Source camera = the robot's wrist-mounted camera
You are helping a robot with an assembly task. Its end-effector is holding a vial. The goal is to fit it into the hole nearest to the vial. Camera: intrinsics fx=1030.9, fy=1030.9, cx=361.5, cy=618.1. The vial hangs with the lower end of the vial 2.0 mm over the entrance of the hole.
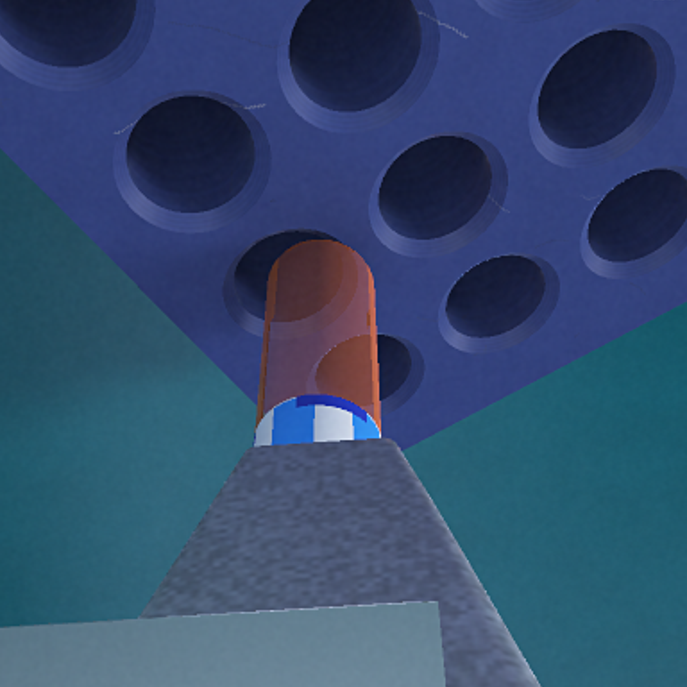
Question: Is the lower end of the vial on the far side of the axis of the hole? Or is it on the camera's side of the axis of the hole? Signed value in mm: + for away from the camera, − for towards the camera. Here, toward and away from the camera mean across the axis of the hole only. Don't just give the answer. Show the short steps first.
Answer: Leading end at [321, 286], hole at [291, 287]
Gap along the axis ≈ 2.0 mm
Pushed straight in, it lands at [318, 276]
Its miss has a component of 2.2 px towards the camera
Scale that way ≈ 5.66 px/mm
Offset = 2.2 / 5.66 = 0.4 mm
Final answer: -0.4

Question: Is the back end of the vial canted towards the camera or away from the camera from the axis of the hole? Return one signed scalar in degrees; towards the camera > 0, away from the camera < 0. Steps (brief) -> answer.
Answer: Leading end at [321, 286]
30 mm back along its center line: [318, 418]
If it were straight, that would be at [371, 449]
The difference has a component of 37.1 px towards the camera
At about 5.43 px/mm, that's 37.1 / 5.43 = 6.8 mm
Its back end leans asin(6.8 / 30) = 13° that way, so its leading end points away from the camera
Final answer: 13

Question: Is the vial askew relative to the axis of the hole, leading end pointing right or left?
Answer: Right

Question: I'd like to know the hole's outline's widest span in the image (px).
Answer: 112 px

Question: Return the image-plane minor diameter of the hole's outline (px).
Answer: 88 px

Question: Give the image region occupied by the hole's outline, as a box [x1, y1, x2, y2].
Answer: [235, 239, 345, 330]

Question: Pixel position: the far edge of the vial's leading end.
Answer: [331, 327]

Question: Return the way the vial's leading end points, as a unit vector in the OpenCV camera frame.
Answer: [-0.02, -0.74, 0.67]
